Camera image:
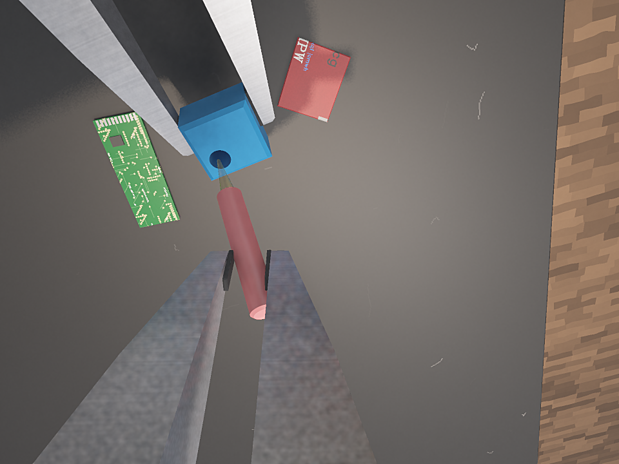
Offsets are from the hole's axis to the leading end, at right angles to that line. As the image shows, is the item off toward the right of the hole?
No

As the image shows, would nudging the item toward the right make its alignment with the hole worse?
No

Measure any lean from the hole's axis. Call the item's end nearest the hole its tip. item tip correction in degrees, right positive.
11

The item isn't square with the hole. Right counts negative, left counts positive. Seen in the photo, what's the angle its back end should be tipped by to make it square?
11°

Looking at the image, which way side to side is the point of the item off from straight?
Left

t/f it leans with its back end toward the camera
false

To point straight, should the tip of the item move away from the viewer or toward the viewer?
away

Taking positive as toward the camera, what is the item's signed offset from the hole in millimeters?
+6.2 mm
